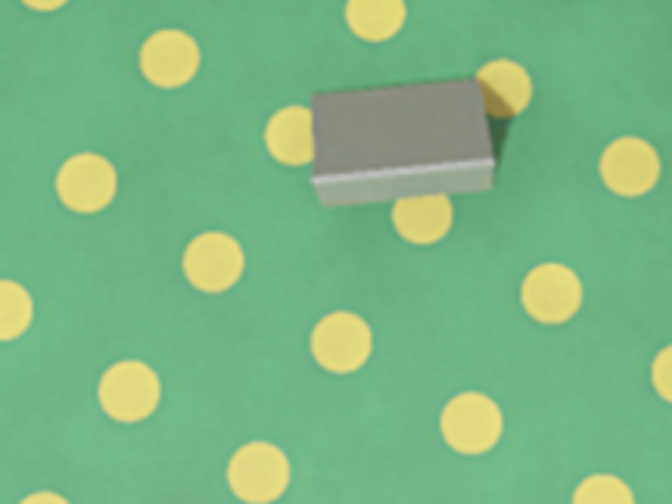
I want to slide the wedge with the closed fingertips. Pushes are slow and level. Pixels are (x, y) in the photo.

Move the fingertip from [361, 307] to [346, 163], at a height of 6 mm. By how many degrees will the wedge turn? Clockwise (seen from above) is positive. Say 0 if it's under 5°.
34

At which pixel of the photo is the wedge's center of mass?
[401, 150]
